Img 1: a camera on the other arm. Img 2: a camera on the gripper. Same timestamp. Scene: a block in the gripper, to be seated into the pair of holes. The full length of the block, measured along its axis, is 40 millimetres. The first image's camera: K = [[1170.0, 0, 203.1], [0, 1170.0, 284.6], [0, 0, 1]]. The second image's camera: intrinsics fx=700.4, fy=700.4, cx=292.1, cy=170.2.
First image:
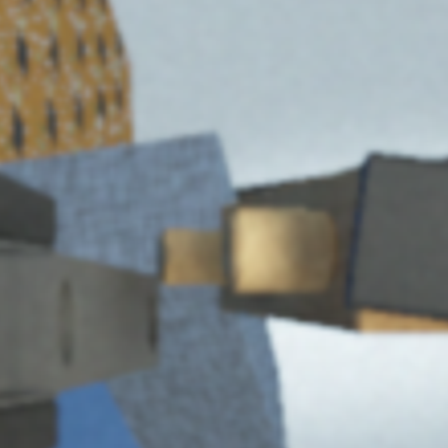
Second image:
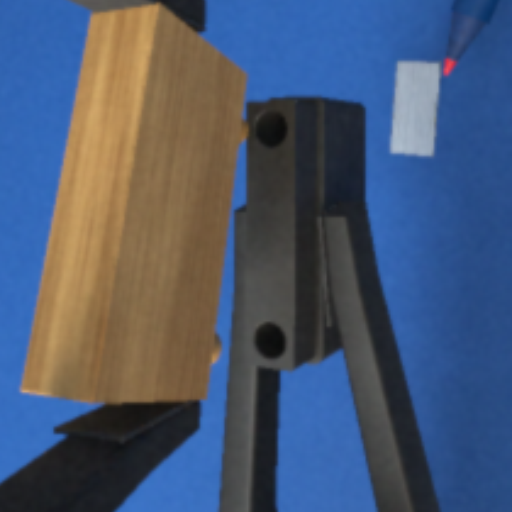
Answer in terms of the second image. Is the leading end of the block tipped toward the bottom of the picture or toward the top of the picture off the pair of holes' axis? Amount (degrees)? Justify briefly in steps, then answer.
Leading end at (222, 235)
30 mm back along its center line: (129, 202)
If it were straight, that would be at (122, 255)
The difference has a component of 50.5 px toward the top of the picture
At about 6.04 px/mm, that's 50.5 / 6.04 = 8.4 mm
Its tail end leans asin(8.4 / 30) = 16° that way, so its leading end points toward the bottom of the picture
Final answer: down, 16°
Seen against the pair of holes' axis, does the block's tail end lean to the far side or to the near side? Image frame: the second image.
near side
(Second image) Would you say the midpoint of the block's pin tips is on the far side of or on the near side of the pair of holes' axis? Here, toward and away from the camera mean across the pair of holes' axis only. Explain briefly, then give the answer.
The second image: leading end at (222, 235), pair of holes at (269, 235)
The first image: leading end at (187, 254), pair of holes at (118, 321)
Let g be the gap along the axis, d the offset away from the second image's camera, and s the offset downward in the second image
s ≈ -1.9 mm
In the second image it looks 9.5 mm out along the axis: 0.5 g + 0.87 d + 0.01 s = 9.5
In the first image it looks 7.3 mm out along the axis: 0.98 g - 0.05 d - 0.19 s = 7.3
Solving: g = 7.4 mm, d = 6.7 mm
Final answer: far side
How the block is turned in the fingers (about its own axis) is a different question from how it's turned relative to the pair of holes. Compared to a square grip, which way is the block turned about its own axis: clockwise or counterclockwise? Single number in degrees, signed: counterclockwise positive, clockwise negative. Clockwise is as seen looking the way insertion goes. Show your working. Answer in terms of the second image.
Across its leading end, its midline runs from (205, 365) to (237, 117)
Square in the fingers, that would run from (205, 365) to (236, 117)
So it's rolled about 0°
Final answer: 0
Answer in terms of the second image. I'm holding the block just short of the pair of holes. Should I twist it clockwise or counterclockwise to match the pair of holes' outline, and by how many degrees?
Clockwise, 2 degrees.
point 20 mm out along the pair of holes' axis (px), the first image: (309, 318)
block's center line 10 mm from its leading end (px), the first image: (280, 255)
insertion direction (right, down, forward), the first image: [-0.99, 0.02, 0.12]
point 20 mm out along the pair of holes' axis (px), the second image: (216, 247)
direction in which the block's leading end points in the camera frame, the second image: [0.42, 0.26, 0.87]
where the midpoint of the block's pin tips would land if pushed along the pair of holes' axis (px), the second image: (241, 231)
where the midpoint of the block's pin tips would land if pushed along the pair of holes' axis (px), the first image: (118, 255)
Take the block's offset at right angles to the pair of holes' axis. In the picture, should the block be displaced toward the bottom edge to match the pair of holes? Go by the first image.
Yes
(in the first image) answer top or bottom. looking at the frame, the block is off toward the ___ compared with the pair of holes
top
